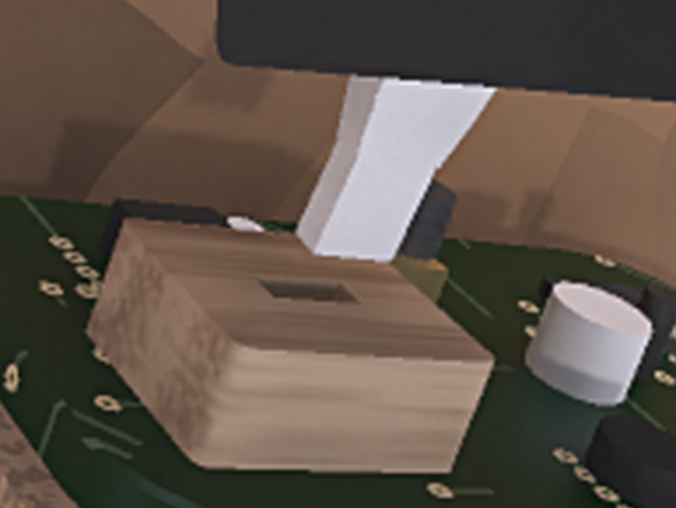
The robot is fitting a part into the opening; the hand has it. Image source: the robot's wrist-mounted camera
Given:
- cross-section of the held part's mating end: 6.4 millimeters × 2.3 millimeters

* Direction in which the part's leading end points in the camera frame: [-0.35, 0.88, 0.31]
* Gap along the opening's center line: 4.1 mm

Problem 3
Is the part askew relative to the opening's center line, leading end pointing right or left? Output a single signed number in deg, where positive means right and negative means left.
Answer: -4
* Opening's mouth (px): (306, 289)
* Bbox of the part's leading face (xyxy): [294, 234, 390, 262]
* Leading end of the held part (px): (342, 248)
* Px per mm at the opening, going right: 15.7

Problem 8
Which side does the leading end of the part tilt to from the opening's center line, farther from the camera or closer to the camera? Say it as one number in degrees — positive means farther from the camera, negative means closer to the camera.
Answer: 3

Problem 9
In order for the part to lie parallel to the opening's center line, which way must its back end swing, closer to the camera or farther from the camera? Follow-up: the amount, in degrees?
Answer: 3° farther

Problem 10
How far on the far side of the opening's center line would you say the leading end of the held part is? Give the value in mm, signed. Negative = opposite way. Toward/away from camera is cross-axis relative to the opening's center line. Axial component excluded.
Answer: -1.4

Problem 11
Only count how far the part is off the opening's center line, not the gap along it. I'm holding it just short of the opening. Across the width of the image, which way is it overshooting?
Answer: To the right.

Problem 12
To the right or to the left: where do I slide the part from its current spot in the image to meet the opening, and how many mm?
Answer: To the left, 1.2 mm
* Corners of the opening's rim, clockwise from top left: (251, 274), (338, 282), (361, 304), (274, 297)
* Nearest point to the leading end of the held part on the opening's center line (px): (327, 234)
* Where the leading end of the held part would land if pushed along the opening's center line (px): (321, 304)
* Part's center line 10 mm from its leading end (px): (406, 113)
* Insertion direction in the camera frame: [-0.29, 0.92, 0.25]
